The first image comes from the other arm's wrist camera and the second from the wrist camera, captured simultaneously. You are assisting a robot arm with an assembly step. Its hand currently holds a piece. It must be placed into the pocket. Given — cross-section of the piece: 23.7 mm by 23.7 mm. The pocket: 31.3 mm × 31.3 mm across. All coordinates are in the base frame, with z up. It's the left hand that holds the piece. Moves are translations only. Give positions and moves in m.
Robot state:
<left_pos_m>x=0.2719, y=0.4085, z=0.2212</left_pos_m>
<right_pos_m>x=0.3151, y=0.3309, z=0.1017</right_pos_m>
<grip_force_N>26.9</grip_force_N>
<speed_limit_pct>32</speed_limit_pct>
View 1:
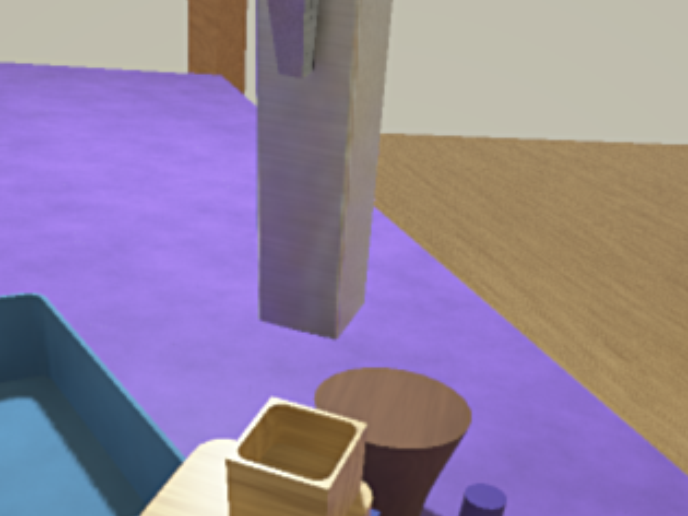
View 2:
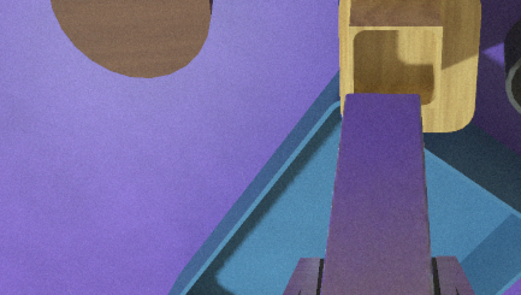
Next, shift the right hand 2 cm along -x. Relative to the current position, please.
x=-0.0200, y=0.0000, z=0.0000
